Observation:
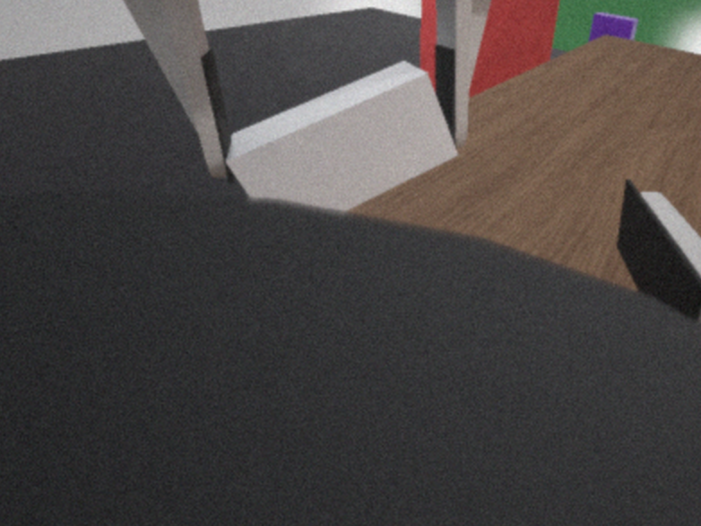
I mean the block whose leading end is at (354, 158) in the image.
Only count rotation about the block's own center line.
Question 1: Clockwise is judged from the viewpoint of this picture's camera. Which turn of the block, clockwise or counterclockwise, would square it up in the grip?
Clockwise
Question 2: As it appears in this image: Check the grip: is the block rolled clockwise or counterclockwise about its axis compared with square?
Counterclockwise
